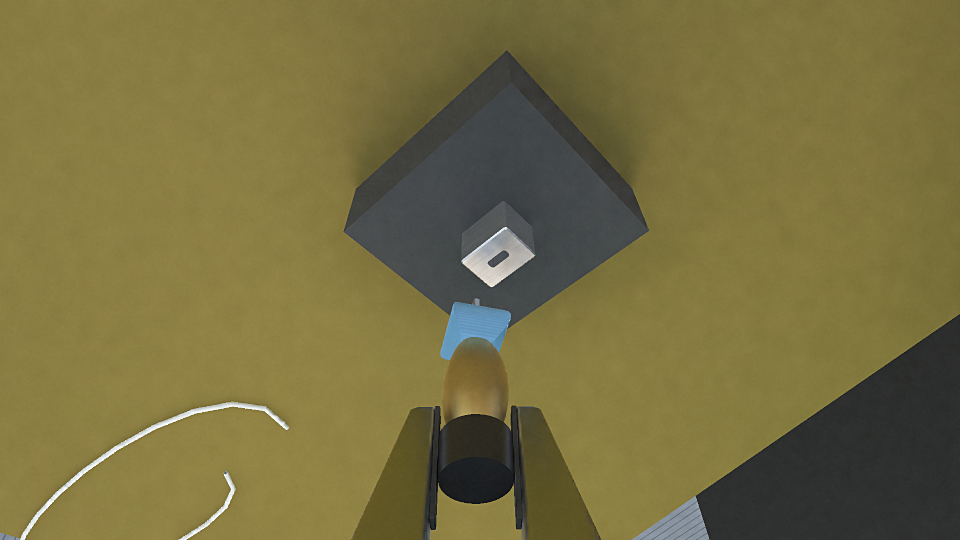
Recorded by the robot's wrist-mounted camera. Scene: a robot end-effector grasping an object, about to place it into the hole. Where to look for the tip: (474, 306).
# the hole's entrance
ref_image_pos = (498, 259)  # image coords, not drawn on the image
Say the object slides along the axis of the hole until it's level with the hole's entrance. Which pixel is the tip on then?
(474, 278)
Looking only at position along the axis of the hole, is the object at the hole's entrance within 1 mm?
No
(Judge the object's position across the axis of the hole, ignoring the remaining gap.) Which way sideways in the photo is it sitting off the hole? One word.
left
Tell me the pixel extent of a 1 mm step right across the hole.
3.6
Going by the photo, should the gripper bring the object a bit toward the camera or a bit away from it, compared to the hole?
A bit toward the camera, 6.6 mm.
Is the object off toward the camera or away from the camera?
away from the camera
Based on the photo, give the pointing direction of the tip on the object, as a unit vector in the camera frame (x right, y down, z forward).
[-0.01, -0.59, 0.81]
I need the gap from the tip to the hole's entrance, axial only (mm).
12.4 mm
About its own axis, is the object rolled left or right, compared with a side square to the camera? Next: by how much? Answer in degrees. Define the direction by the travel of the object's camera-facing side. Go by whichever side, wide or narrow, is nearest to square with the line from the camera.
Right, 13°
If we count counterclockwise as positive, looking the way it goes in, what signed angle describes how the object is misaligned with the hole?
34°
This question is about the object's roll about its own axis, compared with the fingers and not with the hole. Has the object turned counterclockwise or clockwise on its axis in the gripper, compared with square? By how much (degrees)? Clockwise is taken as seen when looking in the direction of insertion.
Clockwise, 13°
